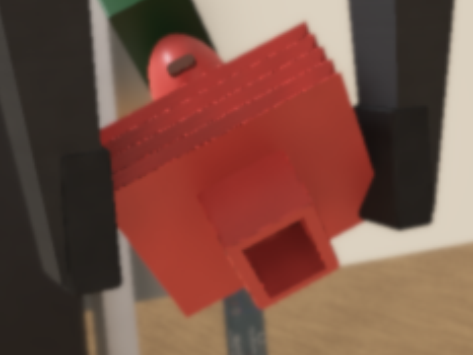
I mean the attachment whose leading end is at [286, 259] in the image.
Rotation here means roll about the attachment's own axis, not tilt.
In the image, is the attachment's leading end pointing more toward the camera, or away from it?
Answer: Toward
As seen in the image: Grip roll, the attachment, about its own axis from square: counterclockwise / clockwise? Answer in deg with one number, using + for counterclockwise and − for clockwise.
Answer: 30
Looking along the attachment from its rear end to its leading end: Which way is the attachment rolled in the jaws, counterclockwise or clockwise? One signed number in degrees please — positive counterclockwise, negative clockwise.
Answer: -30
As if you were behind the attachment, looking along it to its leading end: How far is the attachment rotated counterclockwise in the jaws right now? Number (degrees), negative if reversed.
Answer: -30
